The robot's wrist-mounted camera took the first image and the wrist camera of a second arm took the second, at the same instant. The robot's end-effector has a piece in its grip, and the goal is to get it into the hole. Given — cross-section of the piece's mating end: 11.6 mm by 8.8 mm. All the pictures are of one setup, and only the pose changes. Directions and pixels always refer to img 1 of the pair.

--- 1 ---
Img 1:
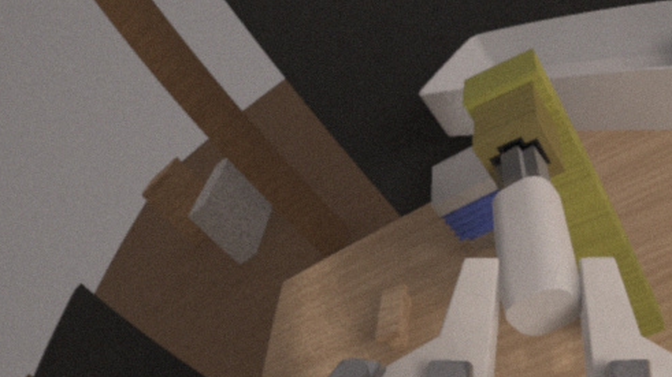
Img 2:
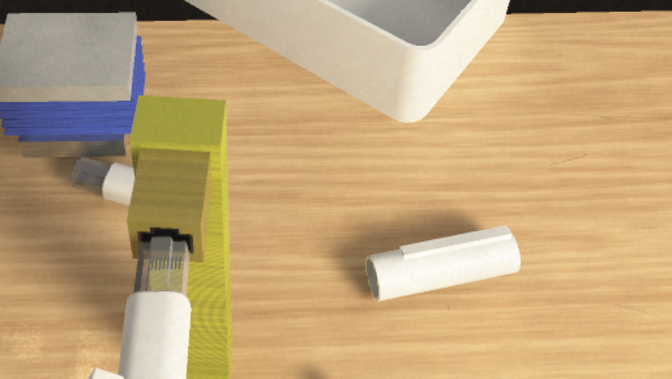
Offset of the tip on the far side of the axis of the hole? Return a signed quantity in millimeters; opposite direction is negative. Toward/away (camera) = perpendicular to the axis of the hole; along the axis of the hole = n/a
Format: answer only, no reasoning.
0
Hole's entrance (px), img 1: (520, 160)
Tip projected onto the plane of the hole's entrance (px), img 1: (520, 161)

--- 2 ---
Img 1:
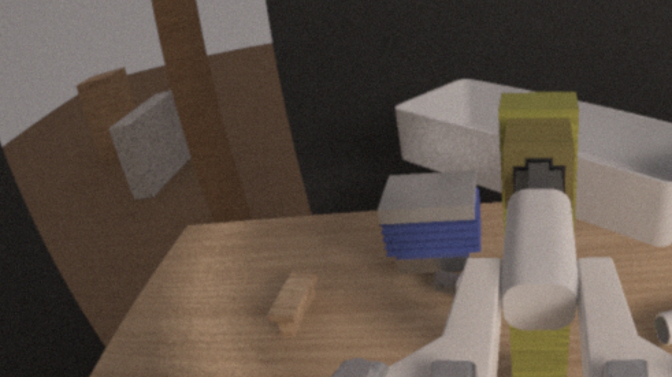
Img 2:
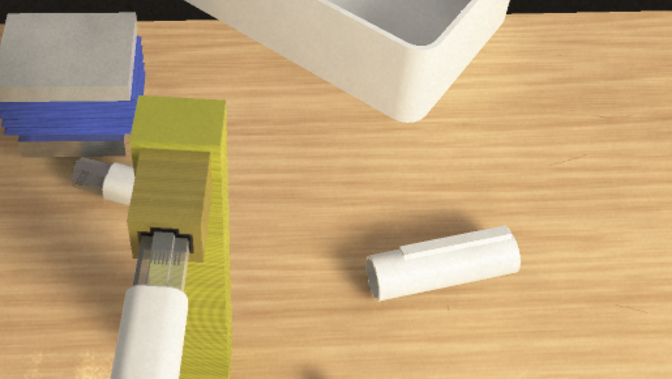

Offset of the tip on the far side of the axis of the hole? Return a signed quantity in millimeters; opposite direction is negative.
0
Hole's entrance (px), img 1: (539, 180)
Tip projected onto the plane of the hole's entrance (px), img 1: (539, 180)

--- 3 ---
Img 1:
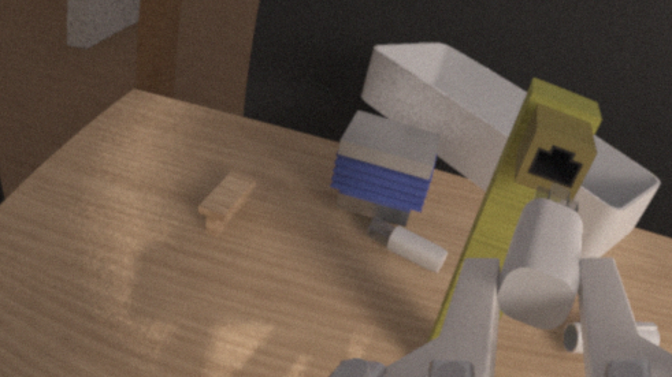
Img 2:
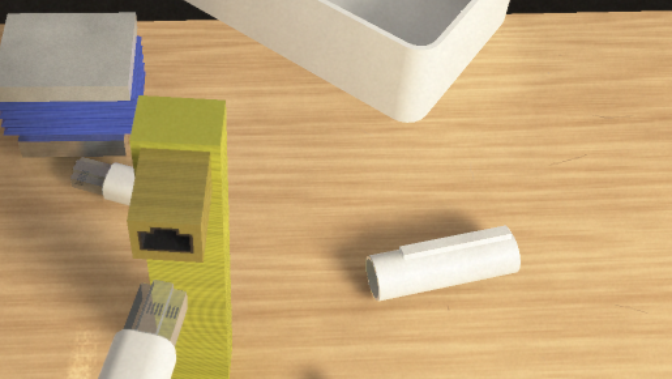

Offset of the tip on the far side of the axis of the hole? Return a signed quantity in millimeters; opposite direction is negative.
4
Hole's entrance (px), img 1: (555, 168)
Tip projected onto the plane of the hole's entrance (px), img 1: (552, 181)

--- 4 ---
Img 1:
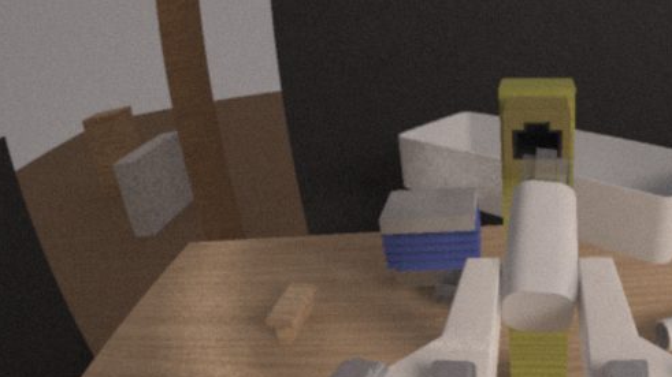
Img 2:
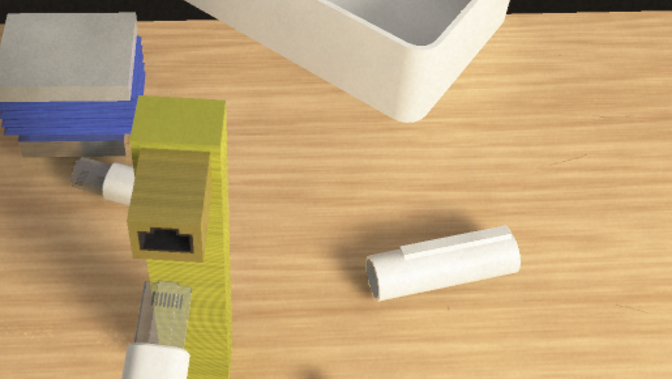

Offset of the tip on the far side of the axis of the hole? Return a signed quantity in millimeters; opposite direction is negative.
2
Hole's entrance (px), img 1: (537, 144)
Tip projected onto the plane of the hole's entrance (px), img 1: (544, 152)

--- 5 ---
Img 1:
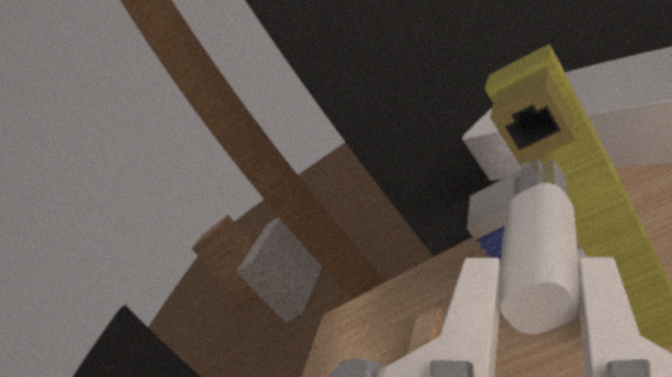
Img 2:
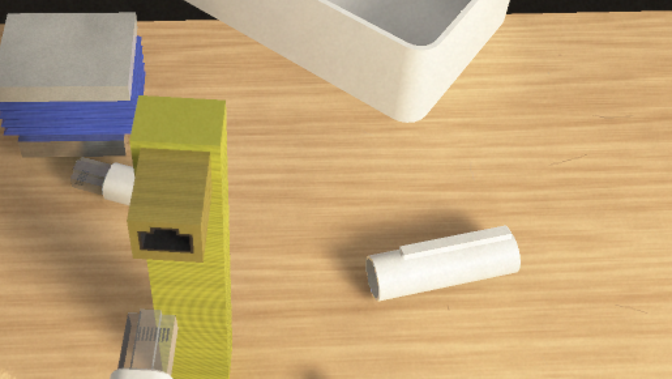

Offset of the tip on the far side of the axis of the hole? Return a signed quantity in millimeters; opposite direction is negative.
6
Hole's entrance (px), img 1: (533, 128)
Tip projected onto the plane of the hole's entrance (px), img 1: (540, 149)
